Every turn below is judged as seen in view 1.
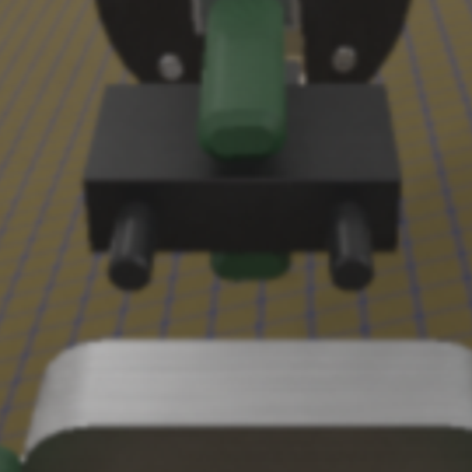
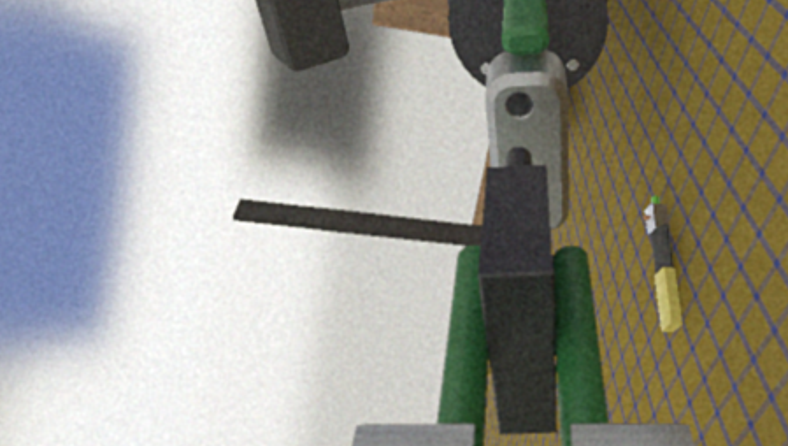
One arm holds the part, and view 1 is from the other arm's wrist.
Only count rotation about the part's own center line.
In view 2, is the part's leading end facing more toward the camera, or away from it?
Away
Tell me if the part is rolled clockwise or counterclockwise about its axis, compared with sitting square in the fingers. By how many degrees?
3 degrees clockwise
